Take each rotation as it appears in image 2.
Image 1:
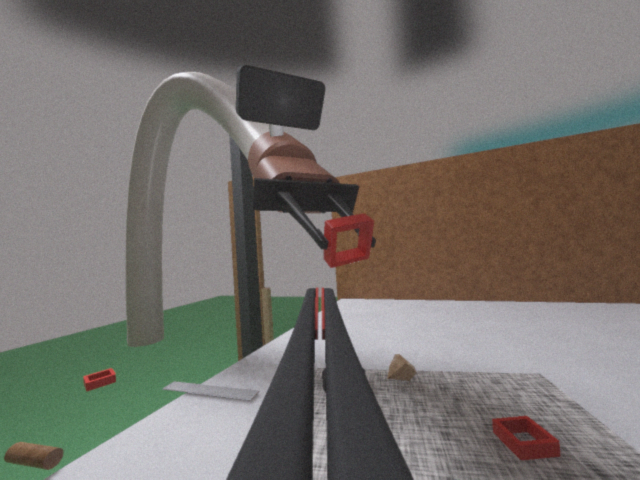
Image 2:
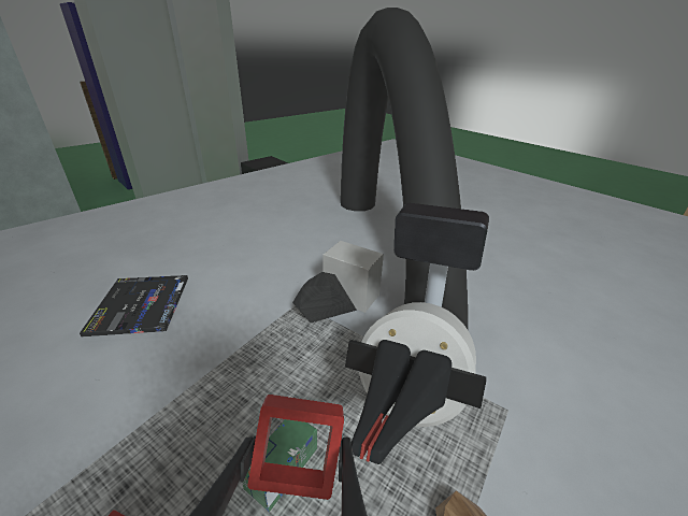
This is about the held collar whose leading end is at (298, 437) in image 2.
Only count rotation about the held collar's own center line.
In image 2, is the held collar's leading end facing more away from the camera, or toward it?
Away

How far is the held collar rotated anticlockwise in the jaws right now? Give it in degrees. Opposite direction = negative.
-10
